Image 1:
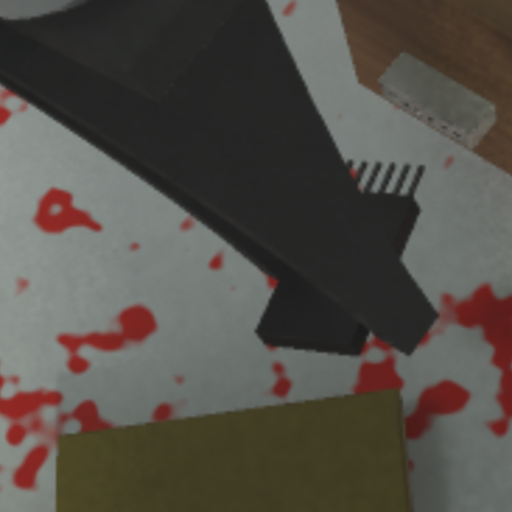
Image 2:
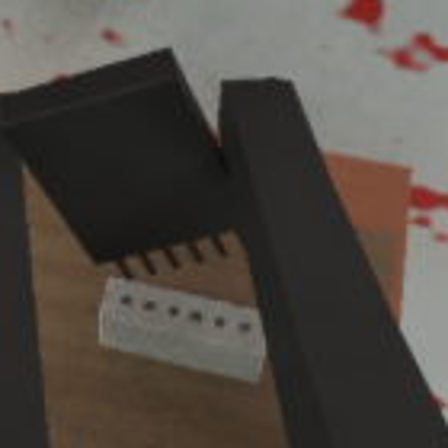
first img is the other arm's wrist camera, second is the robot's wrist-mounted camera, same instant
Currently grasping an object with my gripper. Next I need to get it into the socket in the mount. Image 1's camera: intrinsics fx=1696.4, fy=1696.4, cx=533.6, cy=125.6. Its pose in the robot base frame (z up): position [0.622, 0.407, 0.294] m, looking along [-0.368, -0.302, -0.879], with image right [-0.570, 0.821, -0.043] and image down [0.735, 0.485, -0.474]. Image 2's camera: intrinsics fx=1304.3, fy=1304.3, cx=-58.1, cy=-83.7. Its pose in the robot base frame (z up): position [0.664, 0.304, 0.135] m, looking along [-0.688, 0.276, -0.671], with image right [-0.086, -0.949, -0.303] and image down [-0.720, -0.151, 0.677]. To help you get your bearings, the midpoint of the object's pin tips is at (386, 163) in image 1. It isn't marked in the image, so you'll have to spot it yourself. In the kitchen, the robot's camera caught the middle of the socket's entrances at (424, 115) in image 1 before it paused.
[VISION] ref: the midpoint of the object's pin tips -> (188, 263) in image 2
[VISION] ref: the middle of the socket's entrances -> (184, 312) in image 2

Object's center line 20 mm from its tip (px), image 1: (339, 270)
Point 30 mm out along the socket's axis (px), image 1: (306, 261)
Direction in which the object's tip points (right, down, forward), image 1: [0.30, -0.78, 0.55]
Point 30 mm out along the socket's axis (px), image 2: (198, 148)
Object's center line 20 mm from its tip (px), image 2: (129, 163)
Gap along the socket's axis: 10 mm
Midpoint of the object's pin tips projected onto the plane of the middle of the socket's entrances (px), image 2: (184, 312)
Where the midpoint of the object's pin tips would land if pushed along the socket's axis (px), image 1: (424, 115)
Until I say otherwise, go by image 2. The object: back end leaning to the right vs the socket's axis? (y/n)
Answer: No
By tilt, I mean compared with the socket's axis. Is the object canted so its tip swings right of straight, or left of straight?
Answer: Right
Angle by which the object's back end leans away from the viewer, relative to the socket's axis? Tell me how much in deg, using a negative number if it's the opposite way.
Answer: -6
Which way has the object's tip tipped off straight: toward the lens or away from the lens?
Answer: Away from the lens, by 6°.
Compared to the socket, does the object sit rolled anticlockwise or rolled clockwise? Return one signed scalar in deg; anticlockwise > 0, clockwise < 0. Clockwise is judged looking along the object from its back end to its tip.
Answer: 19
